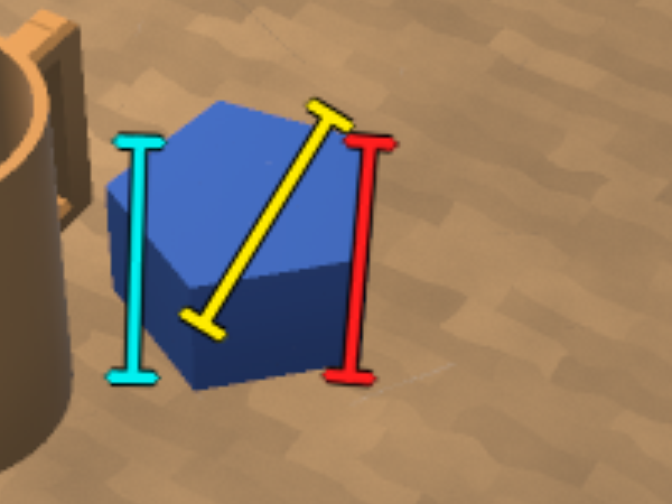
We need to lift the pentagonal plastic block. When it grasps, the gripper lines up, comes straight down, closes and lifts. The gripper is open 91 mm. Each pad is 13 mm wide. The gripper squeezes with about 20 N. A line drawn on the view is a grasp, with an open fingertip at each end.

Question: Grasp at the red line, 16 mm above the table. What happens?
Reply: It's held firmly, and lifts cleanly.
